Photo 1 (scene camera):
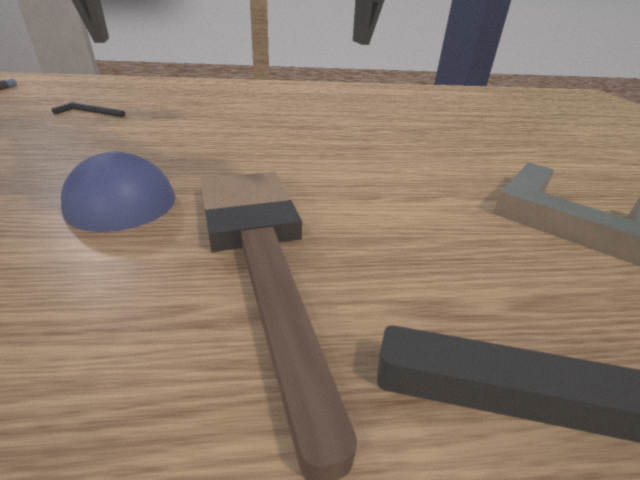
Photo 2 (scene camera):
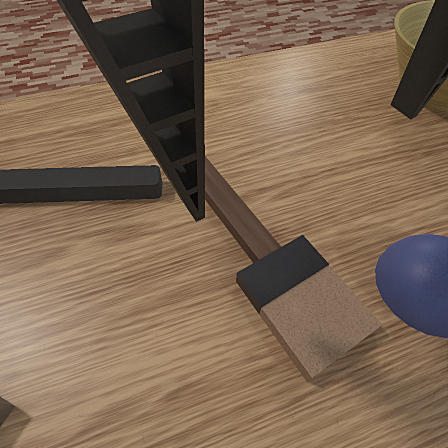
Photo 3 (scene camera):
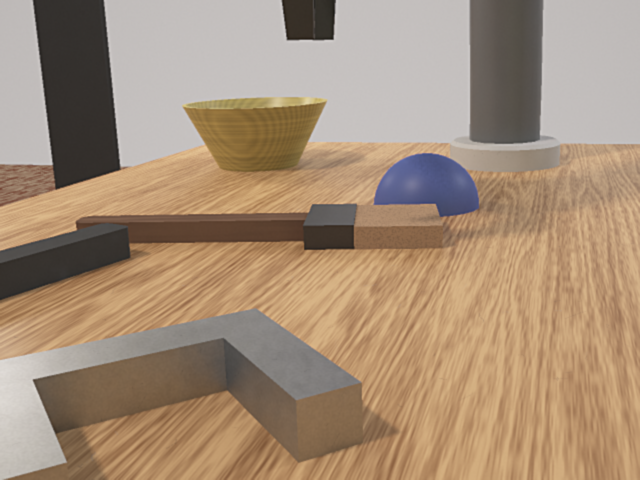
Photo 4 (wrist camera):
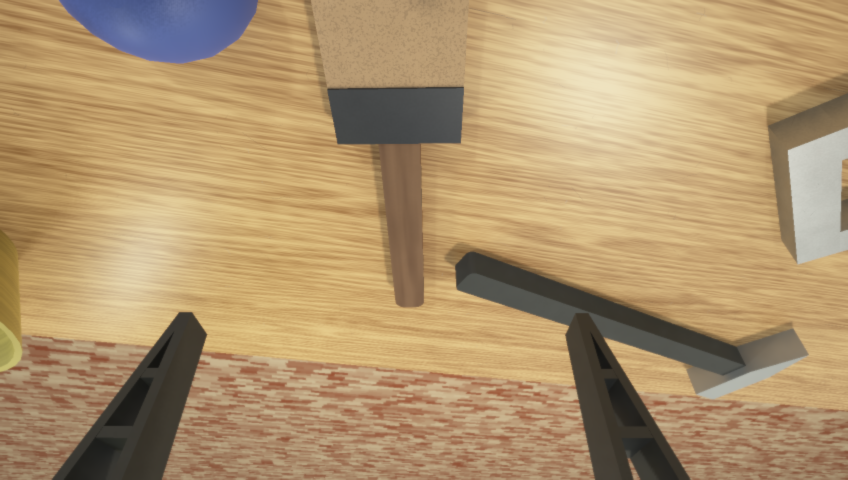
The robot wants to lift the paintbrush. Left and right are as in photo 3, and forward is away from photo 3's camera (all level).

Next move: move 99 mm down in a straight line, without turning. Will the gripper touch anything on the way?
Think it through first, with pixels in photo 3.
Path of the gripper's tip: (313, 40) to (319, 226)
Height above the table: 105 mm to 6 mm
Nothing is in the way.
Answer: No.
